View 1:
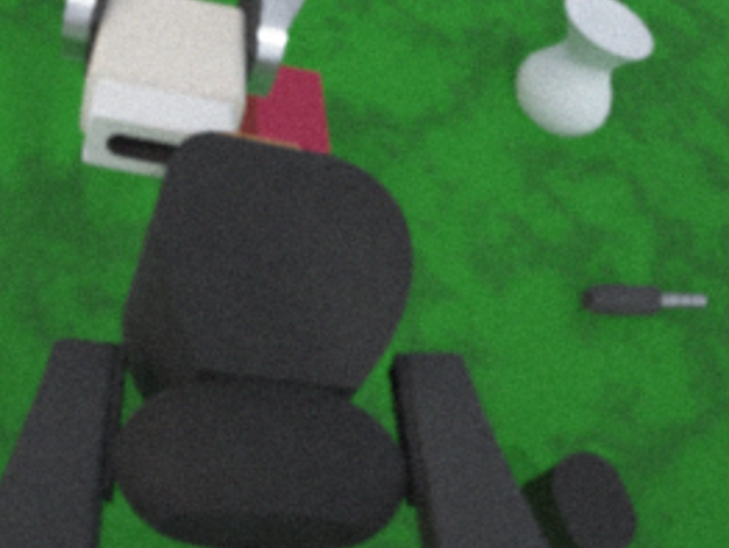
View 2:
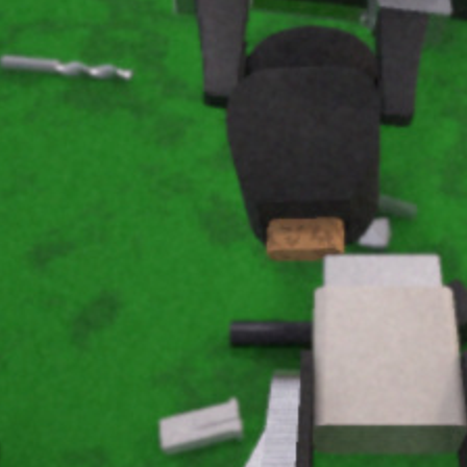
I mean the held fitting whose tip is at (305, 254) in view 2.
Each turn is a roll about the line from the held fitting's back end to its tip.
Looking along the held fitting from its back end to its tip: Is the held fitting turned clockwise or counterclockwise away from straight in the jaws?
clockwise
